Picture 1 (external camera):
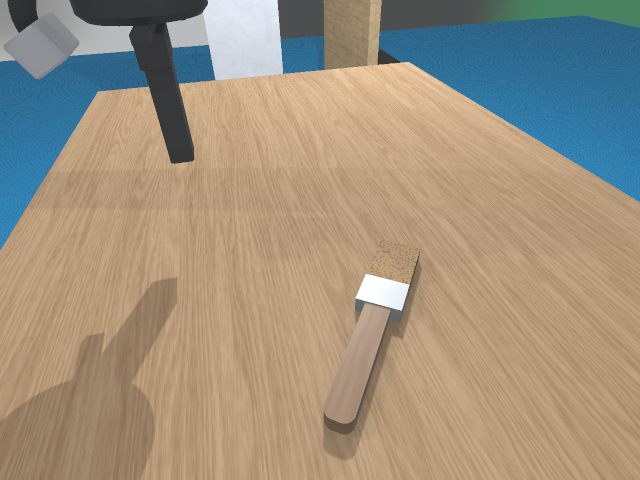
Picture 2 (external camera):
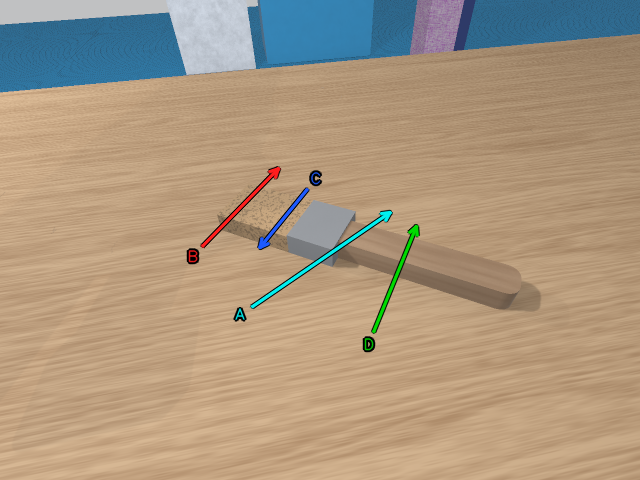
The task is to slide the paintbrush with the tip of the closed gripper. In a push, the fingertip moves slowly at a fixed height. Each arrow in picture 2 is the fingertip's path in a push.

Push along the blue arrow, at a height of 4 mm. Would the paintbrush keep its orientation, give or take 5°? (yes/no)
no
